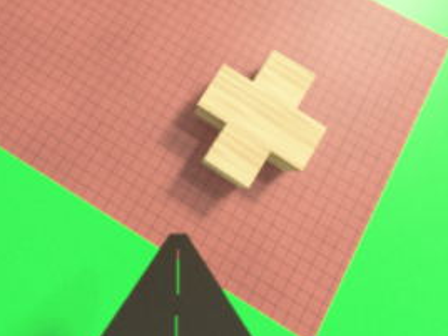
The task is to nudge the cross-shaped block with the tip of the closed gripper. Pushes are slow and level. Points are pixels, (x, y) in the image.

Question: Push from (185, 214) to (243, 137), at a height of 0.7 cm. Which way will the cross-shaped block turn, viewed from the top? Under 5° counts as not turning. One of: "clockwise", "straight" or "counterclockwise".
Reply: straight
